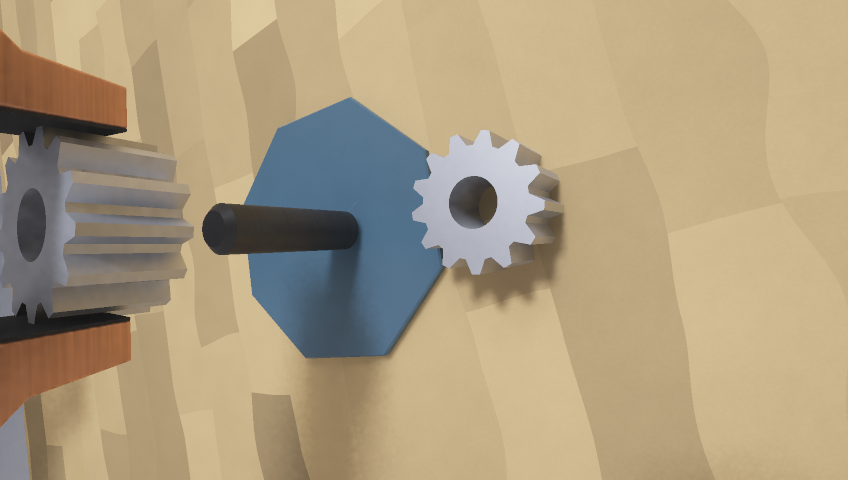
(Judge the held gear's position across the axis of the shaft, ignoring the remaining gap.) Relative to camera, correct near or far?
Near
